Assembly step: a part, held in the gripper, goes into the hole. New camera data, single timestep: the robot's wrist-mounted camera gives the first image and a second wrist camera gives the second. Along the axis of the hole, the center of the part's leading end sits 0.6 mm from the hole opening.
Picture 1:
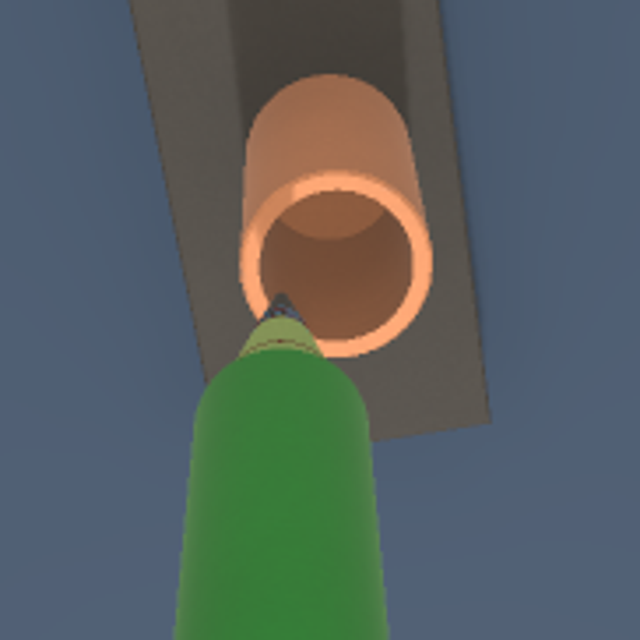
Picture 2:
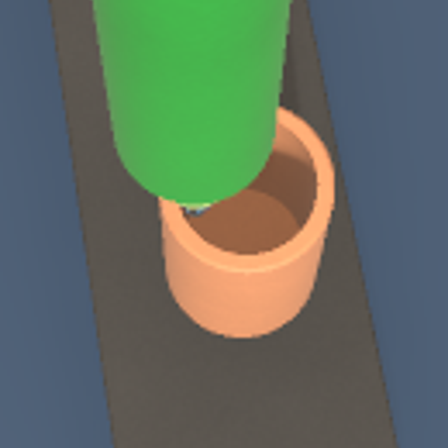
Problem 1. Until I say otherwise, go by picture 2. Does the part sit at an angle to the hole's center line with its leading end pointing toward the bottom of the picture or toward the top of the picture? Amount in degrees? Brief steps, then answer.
Leading end at (196, 210)
50 mm back along its center line: (193, 74)
If it were straight, that would be at (193, 74)
The difference has a component of 0.0 px toward the top of the picture
At about 10.99 px/mm, that's 0.0 / 10.99 = 0.0 mm
Its tail end leans asin(0.0 / 50) = 0° that way
=> 0°
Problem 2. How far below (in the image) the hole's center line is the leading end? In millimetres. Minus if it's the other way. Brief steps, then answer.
Leading end at (196, 210), hole at (246, 183)
Gap along the axis ≈ 0.6 mm
Pushed straight in, it lands at (196, 212)
Its miss has a component of 28.5 px toward the bottom of the picture
Scale that way ≈ 8.88 px/mm
Offset = 28.5 / 8.88 = 3.2 mm
=> 3.2
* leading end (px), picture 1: (281, 299)
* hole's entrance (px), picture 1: (336, 267)
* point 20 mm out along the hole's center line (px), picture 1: (341, 336)
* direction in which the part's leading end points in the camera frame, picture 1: [0.00, -0.51, 0.86]
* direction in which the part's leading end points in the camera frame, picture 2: [0.00, 0.42, 0.91]
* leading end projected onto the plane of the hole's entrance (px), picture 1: (281, 297)
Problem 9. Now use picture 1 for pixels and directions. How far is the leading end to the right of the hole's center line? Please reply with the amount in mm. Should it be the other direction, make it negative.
-5.8
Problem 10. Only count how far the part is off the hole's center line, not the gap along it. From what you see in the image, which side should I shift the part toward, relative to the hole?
The right
